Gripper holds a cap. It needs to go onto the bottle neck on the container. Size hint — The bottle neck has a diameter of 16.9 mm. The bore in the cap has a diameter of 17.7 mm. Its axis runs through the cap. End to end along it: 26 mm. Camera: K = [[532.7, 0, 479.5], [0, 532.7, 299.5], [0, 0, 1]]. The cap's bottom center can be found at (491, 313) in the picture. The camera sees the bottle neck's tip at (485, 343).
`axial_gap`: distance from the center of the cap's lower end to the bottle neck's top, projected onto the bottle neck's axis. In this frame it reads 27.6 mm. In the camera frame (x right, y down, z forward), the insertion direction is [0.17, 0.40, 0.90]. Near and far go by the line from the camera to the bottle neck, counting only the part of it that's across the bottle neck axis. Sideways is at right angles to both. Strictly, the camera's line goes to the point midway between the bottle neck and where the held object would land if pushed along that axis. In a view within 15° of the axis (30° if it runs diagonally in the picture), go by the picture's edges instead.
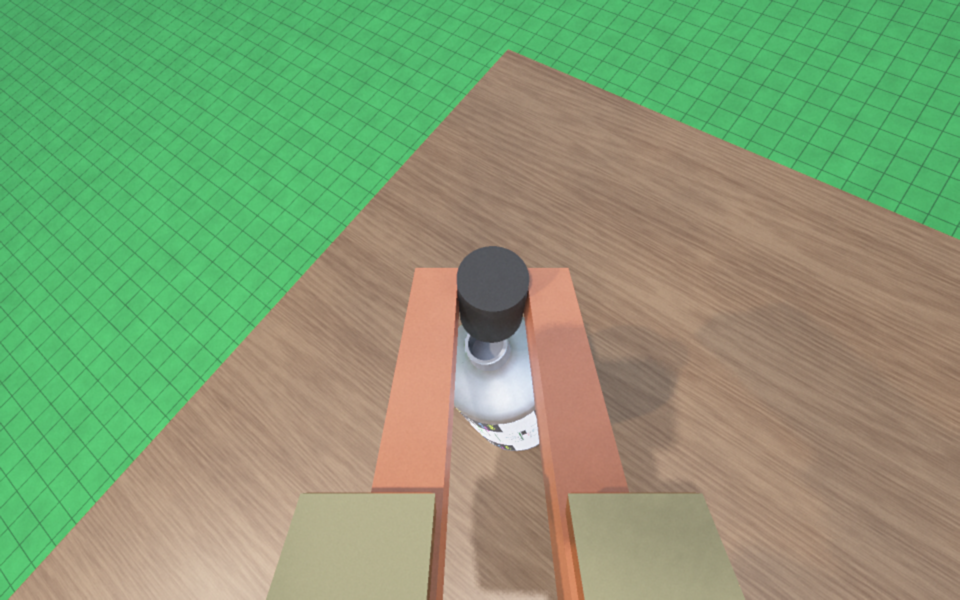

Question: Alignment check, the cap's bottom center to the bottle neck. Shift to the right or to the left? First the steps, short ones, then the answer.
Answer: Bottom at (491, 313), bottle neck at (485, 343)
Gap along the axis ≈ 27.6 mm
Pushed straight on, it lands at (501, 340)
Its miss has a component of 15.8 px to the right
Scale that way ≈ 2.62 px/mm
Offset = 15.8 / 2.62 = 6.0 mm
Final answer: Left
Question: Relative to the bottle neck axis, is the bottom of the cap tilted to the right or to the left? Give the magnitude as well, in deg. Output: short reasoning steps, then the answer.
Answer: Bottom at (491, 313)
20 mm back along its center line: (492, 287)
If it were straight, that would be at (481, 288)
The difference has a component of 10.5 px to the right
At about 3.33 px/mm, that's 10.5 / 3.33 = 3.2 mm
Its top leans asin(3.2 / 20) = 9° that way, so its bottom points to the left
Final answer: Left, 9°
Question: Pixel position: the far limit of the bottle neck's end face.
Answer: (477, 324)
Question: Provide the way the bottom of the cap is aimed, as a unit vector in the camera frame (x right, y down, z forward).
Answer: [0.00, 0.41, 0.91]
